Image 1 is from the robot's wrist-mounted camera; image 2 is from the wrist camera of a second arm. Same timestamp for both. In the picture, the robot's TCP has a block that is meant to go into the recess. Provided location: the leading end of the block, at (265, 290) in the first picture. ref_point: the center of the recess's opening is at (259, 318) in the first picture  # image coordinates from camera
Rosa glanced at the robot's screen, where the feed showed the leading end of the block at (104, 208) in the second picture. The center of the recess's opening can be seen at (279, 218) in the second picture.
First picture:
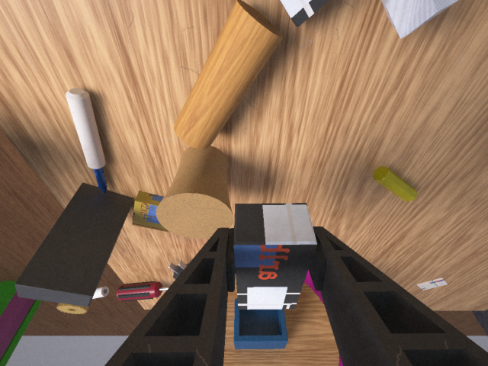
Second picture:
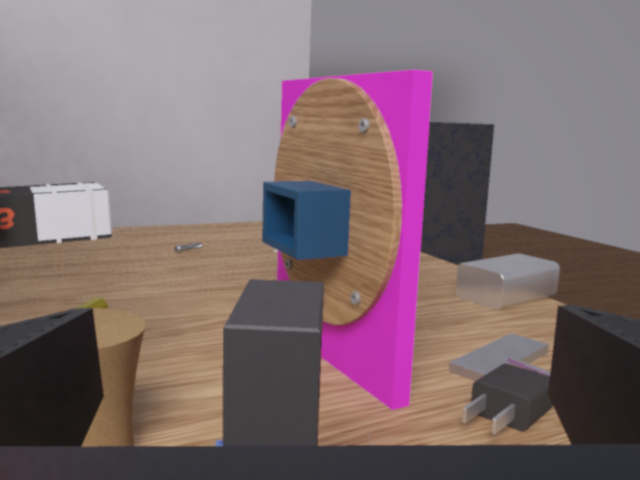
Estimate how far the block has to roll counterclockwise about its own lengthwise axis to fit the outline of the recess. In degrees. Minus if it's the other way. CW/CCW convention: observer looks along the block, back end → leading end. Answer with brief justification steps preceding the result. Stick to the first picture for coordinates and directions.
Across its leading end, its midline runs from (240, 291) to (290, 290)
Matched to the recess, that would run from (240, 291) to (290, 290)
So it's rolled about 0°
Answer: 0
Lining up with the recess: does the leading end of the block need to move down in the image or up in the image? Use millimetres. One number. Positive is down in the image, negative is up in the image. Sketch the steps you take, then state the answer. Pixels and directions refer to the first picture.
Leading end at (265, 290), recess at (259, 318)
Gap along the axis ≈ 77.6 mm
Pushed straight in, it lands at (260, 329)
Its miss has a component of 11.5 px down in the image
Scale that way ≈ 1.47 px/mm
Offset = 11.5 / 1.47 = 7.8 mm
Answer: -7.8
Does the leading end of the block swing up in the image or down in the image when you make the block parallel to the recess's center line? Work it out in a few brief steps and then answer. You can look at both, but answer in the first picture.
Leading end at (265, 290)
50 mm back along its center line: (271, 236)
If it were straight, that would be at (271, 240)
The difference has a component of 4.7 px up in the image
At about 2.29 px/mm, that's 4.7 / 2.29 = 2.1 mm
Its back end leans asin(2.1 / 50) = 2° that way, so its leading end points down in the image
Answer: up
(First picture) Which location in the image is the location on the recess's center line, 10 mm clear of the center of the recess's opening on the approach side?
(260, 314)
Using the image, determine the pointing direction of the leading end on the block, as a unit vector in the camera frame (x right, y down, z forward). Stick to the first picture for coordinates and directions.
[0.01, 0.74, 0.67]
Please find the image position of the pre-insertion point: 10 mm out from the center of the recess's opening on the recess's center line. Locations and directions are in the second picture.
(259, 219)
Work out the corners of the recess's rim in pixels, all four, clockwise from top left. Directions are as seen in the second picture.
(265, 190), (295, 199), (293, 249), (264, 236)
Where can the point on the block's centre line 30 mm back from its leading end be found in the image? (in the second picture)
(22, 214)
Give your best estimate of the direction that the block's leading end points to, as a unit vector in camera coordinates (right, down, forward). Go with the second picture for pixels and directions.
[0.88, -0.10, 0.46]
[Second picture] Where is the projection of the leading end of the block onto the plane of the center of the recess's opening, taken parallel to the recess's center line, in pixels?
(279, 202)
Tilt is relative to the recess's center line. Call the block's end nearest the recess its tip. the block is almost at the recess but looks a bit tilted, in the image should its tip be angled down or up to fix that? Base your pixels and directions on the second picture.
its tip should be angled down.
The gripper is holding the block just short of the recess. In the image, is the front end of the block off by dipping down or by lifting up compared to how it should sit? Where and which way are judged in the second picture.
up
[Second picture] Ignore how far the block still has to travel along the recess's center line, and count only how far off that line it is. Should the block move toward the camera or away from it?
away
